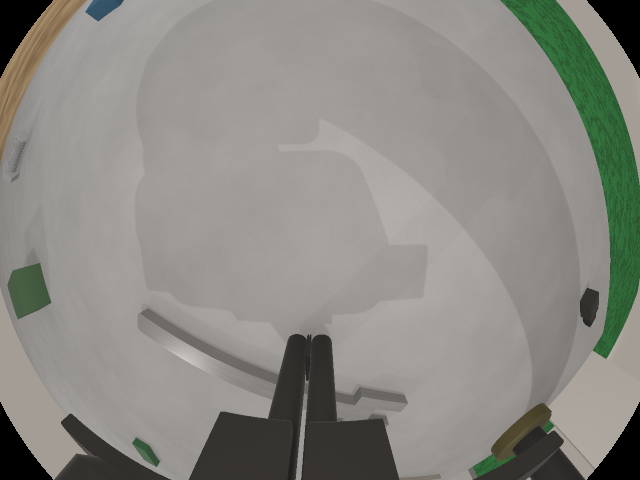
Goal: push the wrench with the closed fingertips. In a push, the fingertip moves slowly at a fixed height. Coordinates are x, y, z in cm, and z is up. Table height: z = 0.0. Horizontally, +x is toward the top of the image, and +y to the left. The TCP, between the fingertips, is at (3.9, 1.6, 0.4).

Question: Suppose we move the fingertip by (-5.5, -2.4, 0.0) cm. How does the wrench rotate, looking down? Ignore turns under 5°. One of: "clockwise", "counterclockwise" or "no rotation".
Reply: clockwise

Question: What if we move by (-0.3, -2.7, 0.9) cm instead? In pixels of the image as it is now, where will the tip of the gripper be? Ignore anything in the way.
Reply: (369, 362)
